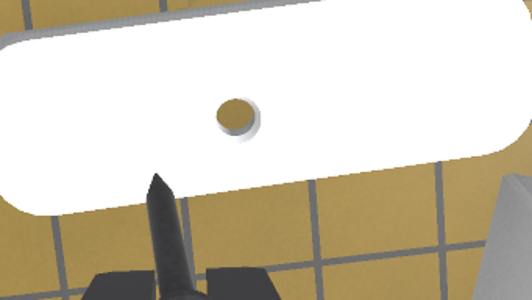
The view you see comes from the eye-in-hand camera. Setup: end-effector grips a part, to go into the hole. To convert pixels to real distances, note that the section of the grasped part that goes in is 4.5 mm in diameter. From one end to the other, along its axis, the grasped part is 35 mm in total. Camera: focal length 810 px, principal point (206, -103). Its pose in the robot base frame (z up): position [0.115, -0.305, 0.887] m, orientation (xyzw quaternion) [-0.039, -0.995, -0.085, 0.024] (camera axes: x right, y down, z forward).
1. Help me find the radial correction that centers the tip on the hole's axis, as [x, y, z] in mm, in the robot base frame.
[-14.2, -5.3, 0.0]

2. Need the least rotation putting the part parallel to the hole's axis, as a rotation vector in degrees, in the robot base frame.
[3, 6, 0]

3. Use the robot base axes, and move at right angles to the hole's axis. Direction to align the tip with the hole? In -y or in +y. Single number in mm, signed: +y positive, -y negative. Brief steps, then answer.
Move right ≈ 14.2 mm, along [-1.00, -0.01, 0.00]
Move away from the camera ≈ -5.1 mm, along [-0.01, 1.00, 0.00]
y: 14.2 × -0.01 + -5.1 × 1.0 = -5.2 mm
Final answer: -5.2

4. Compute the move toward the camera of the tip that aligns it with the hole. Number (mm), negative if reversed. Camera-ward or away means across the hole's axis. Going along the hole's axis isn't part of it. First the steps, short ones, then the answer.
Tip at (155, 174), hole at (235, 119)
Gap along the axis ≈ 6.3 mm
Pushed straight in, it lands at (156, 156)
Its miss has a component of 27.9 px away from the camera
Scale that way ≈ 5.43 px/mm
Offset = 27.9 / 5.43 = 5.1 mm
Final answer: 5.1

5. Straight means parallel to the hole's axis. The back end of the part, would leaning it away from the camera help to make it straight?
No

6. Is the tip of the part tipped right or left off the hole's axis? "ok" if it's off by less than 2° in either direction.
Left

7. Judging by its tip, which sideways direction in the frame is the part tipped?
Left

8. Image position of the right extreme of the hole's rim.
(255, 118)

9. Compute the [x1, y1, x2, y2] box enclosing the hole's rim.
[216, 101, 255, 138]

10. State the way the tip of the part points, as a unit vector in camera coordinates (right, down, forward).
[-0.16, -0.22, 0.96]

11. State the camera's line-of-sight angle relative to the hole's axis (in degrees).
25°

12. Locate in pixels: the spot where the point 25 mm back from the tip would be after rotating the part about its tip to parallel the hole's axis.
(154, 268)
